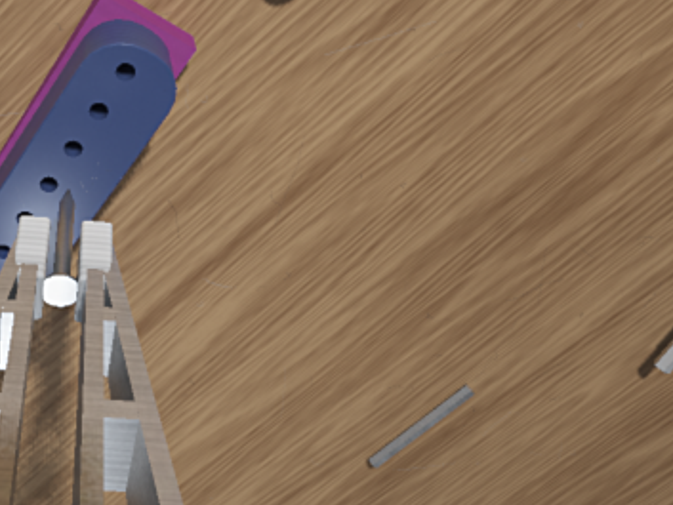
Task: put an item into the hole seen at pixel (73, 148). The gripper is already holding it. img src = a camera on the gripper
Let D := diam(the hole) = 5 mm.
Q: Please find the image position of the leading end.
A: (68, 189)
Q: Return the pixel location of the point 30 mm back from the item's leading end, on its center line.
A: (61, 273)
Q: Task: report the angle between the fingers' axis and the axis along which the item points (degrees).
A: 0°
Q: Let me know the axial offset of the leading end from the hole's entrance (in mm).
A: 11.5 mm
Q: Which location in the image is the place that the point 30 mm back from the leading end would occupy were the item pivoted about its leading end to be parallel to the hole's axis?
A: (63, 262)
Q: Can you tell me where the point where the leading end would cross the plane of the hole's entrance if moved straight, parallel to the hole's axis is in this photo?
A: (70, 166)
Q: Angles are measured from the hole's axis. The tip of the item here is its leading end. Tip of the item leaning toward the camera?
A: Yes
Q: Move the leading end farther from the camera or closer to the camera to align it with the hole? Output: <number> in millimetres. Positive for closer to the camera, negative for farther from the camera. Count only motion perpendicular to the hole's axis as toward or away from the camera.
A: 5.4
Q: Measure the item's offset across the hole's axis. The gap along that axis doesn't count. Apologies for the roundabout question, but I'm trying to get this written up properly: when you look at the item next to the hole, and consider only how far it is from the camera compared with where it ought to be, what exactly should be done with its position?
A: Move it closer to the camera
